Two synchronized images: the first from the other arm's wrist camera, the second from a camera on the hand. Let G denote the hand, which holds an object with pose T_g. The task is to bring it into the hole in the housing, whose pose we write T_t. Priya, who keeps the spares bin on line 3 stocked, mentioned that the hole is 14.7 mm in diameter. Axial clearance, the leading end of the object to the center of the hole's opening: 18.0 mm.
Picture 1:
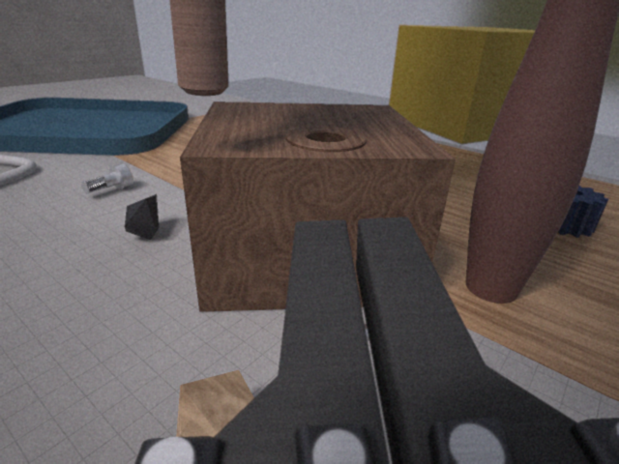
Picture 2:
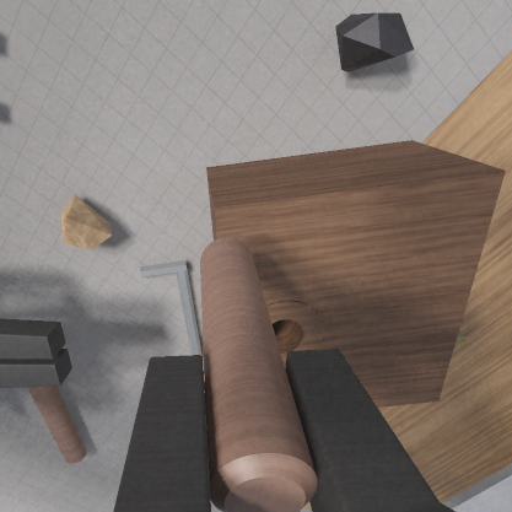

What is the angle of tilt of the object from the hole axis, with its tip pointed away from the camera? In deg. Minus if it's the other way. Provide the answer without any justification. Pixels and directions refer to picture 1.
1

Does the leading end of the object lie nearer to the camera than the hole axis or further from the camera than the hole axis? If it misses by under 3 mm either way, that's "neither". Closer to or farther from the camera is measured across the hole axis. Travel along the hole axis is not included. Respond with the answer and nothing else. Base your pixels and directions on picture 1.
Nearer

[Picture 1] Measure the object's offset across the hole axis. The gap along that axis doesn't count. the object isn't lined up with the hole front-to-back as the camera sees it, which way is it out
forward, toward the camera
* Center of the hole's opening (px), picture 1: (326, 136)
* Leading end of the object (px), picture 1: (204, 92)
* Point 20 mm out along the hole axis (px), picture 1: (329, 78)
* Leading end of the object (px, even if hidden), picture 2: (225, 260)
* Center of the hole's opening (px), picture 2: (283, 337)
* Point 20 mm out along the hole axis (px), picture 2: (295, 370)
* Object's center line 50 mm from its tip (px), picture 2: (243, 370)
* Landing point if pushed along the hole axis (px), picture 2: (221, 238)
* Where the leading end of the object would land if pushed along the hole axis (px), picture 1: (209, 151)

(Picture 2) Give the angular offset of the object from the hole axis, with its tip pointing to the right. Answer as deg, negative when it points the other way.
1

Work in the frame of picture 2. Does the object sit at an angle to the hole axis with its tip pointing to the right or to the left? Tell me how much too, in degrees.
Right, 1°

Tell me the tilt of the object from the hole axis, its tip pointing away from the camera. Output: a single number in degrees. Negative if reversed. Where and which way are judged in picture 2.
-1

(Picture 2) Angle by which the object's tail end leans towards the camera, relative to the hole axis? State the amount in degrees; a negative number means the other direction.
-1

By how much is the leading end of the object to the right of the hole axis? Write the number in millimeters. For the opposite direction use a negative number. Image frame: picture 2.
-10.3

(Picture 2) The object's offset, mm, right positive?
-10.3 mm
